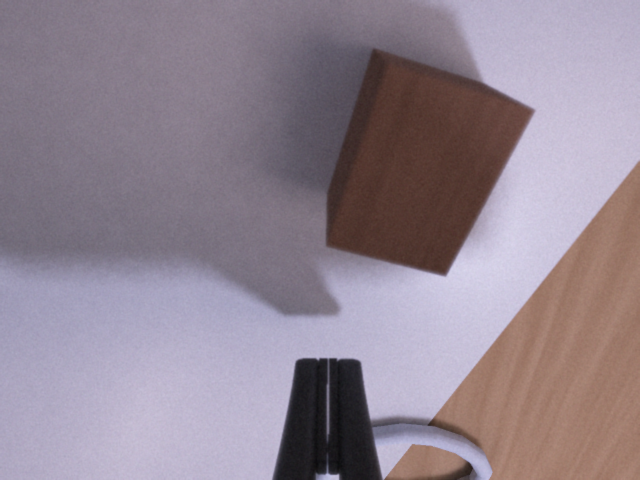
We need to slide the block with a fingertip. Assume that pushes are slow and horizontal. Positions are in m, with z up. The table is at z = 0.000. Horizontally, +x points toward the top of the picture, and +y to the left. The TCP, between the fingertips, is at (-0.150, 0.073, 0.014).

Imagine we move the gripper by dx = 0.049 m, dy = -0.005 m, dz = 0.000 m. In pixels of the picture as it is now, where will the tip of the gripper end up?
(355, 201)

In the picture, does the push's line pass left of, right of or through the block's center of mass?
Left of it

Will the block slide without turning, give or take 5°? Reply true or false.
false

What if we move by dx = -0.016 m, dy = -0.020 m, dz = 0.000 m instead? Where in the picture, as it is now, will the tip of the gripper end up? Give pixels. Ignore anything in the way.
(397, 404)

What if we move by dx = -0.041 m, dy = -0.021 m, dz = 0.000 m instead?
(390, 455)

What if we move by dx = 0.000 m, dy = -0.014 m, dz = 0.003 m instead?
(381, 372)

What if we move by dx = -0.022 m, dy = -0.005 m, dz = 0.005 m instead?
(343, 428)
